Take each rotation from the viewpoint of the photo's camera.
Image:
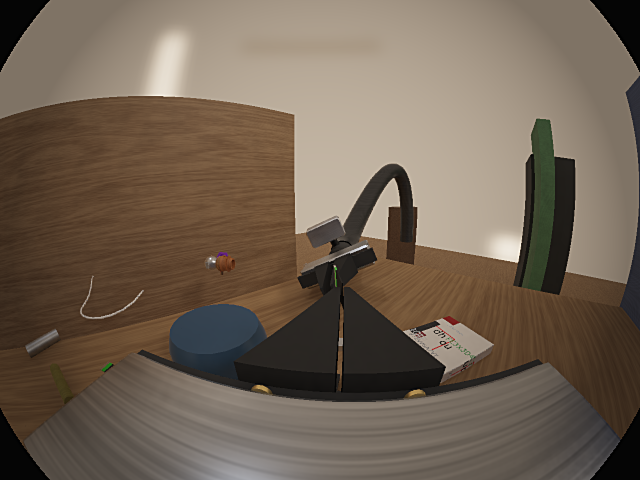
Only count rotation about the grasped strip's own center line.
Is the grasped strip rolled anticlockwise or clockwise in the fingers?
Anticlockwise
